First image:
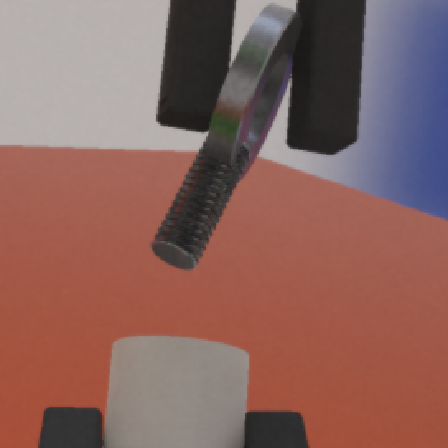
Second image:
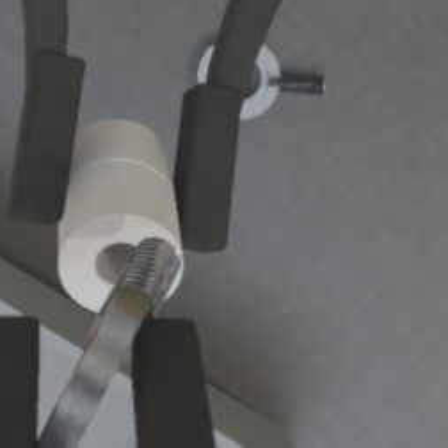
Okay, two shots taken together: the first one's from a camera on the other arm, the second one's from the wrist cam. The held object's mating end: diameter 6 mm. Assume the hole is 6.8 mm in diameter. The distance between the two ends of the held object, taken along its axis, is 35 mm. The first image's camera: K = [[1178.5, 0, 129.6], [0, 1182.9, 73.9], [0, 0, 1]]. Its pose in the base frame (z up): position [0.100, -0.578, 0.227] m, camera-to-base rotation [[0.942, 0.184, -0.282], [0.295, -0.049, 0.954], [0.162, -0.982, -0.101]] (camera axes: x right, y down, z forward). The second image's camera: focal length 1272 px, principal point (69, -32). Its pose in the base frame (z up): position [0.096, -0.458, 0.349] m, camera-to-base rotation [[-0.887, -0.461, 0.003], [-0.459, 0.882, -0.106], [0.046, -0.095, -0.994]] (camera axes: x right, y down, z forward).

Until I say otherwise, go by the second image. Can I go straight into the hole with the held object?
Not yet. Tilt the held object's back end 21.6 degrees right, pivoting on its leading end. Shift the held object 4.8 mm left and 7.7 mm to the far side. Then push it straight in.
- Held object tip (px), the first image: (172, 257)
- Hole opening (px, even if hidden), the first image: (180, 350)
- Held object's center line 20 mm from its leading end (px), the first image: (242, 118)
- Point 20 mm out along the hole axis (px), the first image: (193, 189)
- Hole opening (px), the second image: (120, 266)
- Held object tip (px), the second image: (158, 256)
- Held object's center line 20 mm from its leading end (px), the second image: (100, 363)
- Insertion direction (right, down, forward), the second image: [0.00, -0.41, 0.91]
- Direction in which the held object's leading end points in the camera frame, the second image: [0.37, -0.38, 0.85]
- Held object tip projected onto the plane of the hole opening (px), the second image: (154, 213)
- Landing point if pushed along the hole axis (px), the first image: (166, 333)
